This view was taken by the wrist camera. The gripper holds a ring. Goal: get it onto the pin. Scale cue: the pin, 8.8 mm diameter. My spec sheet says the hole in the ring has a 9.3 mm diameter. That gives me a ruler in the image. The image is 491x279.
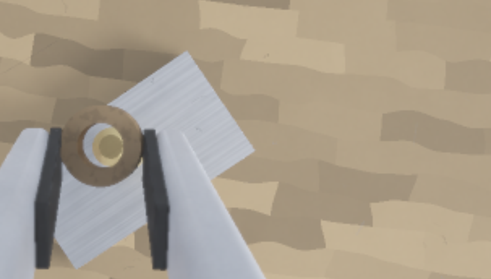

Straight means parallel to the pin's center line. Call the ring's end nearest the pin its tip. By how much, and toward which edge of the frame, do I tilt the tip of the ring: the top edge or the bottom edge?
5° toward the bottom edge
